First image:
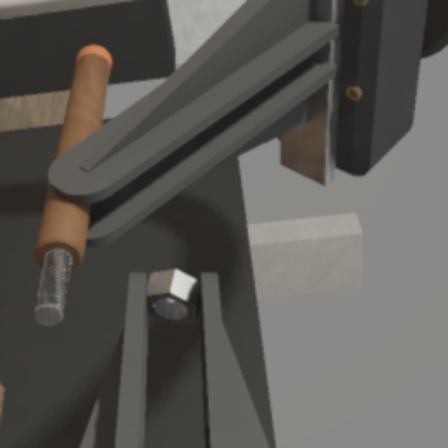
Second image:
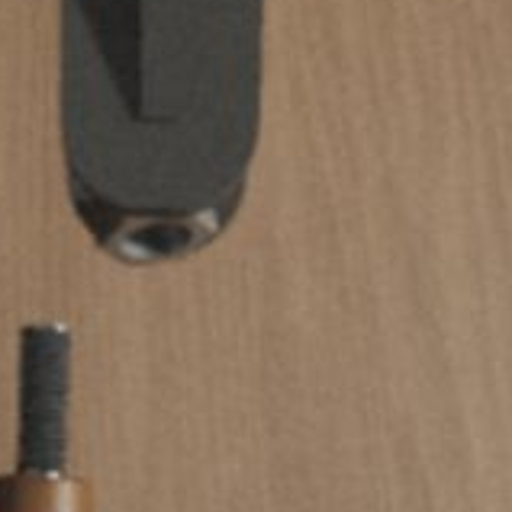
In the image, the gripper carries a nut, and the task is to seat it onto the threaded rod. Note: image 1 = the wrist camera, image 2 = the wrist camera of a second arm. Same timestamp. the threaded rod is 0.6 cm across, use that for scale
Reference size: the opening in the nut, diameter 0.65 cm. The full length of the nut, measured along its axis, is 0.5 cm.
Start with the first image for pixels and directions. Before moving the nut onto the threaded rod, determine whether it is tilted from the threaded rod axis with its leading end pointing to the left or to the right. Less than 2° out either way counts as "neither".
Right
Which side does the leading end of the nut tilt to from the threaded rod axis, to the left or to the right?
Right
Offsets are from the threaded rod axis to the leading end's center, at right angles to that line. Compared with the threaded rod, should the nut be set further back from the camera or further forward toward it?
Further back
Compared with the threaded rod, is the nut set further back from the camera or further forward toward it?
Further forward
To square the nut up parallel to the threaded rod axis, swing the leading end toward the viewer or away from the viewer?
Away
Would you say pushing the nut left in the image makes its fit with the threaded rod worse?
No
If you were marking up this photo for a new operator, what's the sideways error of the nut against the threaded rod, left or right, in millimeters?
Right, 24 mm
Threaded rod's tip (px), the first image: (48, 316)
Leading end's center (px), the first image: (176, 285)
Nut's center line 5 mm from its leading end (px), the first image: (171, 309)
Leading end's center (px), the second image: (157, 240)
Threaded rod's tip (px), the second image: (46, 329)
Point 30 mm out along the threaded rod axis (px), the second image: (56, 71)
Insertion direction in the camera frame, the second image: [-0.04, 0.94, -0.33]
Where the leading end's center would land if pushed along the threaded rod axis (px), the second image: (156, 269)
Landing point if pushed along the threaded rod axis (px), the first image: (176, 274)
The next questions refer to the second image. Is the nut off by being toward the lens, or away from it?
Toward the lens, 26 mm.
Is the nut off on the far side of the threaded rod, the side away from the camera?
No
